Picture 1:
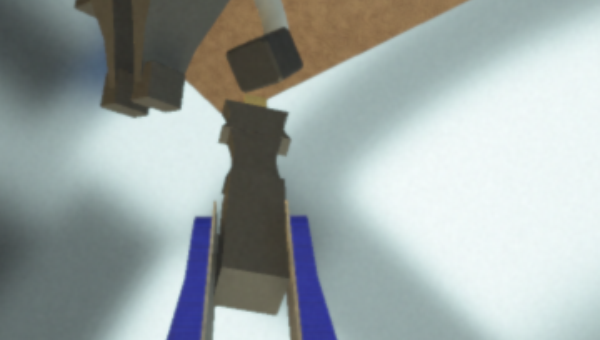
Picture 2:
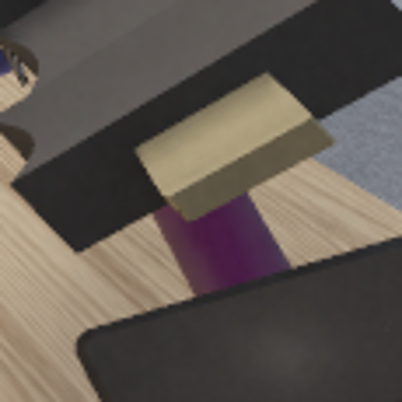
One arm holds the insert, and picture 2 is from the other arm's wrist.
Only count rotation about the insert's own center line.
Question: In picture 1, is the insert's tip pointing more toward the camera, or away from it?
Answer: Away
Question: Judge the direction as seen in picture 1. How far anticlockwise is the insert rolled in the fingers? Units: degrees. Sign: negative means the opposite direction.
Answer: -13
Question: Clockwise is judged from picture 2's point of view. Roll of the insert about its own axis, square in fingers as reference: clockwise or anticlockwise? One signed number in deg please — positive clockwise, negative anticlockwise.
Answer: -13
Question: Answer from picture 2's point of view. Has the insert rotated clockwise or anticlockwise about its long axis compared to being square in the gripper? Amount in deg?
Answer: Anticlockwise, 13°
